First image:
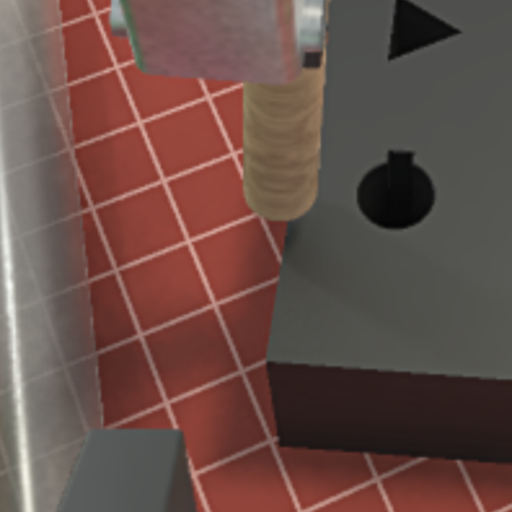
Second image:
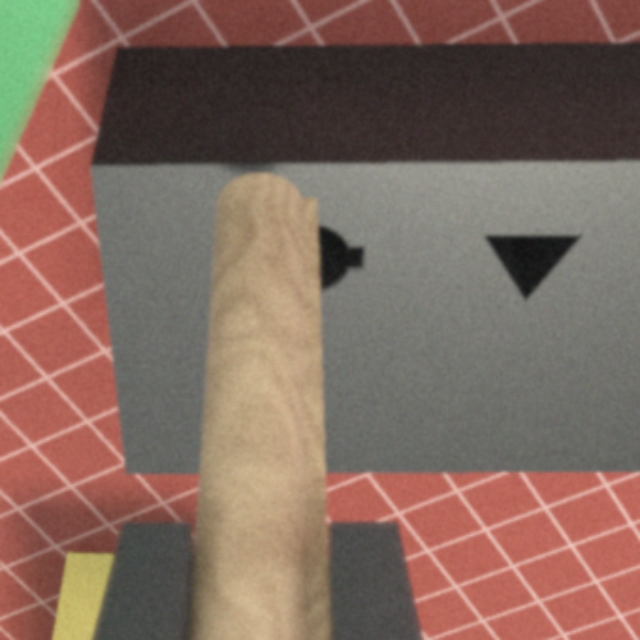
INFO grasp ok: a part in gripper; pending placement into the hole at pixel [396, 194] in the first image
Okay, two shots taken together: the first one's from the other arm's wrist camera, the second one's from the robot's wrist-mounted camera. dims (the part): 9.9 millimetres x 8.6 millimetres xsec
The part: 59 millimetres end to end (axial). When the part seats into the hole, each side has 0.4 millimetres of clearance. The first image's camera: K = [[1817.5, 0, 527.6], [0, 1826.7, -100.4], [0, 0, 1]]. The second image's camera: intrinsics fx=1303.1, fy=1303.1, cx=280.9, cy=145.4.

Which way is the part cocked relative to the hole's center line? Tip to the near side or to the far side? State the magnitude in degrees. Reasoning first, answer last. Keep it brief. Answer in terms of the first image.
Tip at (280, 188)
20 mm back along its center line: (283, 97)
If it were straight, that would be at (269, 96)
The difference has a component of 1.8 px to the near side
At about 7.89 px/mm, that's 1.8 / 7.89 = 0.2 mm
Its rear end leans asin(0.2 / 20) = 1° that way, so its tip points to the far side
Answer: 1 deg to the far side
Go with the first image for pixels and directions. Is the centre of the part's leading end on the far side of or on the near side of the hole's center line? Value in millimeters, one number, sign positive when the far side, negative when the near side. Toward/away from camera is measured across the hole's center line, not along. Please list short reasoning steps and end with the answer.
The first image: tip at (280, 188), hole at (396, 194)
The second image: tip at (259, 206), hole at (307, 259)
Let g be the gap along the axis, d the offset away from the first image's camera, and s the offset to the right in the first image
s ≈ -13.6 mm
In the first image it looks 1.1 mm out along the axis: 0.49 g + 0.87 d + 0.05 s = 1.1
In the second image it looks -5.3 mm out along the axis: 0.62 g - 0.14 d + 0.77 s = -5.3
Solving: g = 7.8 mm, d = -2.4 mm
Answer: -2.4
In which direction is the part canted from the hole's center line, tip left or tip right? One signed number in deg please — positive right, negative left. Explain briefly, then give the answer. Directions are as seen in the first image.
Tip at (280, 188)
20 mm back along its center line: (283, 97)
If it were straight, that would be at (269, 96)
The difference has a component of 13.8 px right
At about 9.33 px/mm, that's 13.8 / 9.33 = 1.5 mm
Its rear end leans asin(1.5 / 20) = 4° that way, so its tip points left
Answer: -4
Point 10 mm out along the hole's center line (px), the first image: (395, 152)
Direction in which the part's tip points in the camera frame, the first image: [-0.12, 0.61, 0.78]
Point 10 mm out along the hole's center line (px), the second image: (308, 320)
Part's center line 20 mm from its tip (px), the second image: (256, 356)
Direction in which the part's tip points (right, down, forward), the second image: [0.00, -0.61, 0.79]
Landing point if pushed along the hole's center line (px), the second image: (261, 161)
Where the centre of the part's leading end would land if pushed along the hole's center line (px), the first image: (284, 221)
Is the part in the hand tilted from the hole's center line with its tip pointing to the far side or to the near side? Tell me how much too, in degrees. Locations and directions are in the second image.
4 deg to the near side
